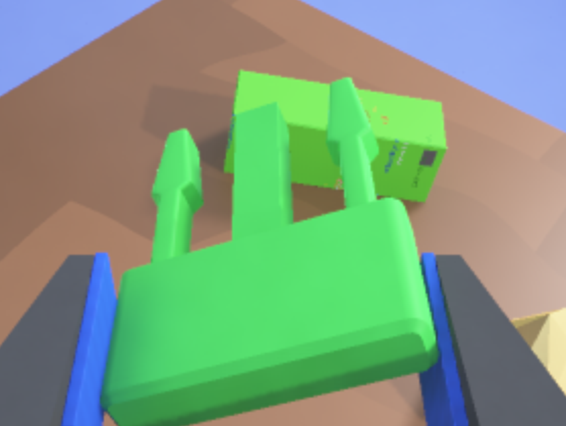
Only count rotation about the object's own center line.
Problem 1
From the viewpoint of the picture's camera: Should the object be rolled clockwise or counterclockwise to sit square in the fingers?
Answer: clockwise

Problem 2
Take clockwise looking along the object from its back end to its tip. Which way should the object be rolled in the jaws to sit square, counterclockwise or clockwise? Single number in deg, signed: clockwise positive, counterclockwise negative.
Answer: +20

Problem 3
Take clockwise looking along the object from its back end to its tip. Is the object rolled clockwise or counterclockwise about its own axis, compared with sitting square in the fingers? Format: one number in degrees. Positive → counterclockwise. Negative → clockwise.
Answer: +20

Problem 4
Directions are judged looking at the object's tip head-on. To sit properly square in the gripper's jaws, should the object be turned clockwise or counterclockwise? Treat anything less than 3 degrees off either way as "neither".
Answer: counterclockwise
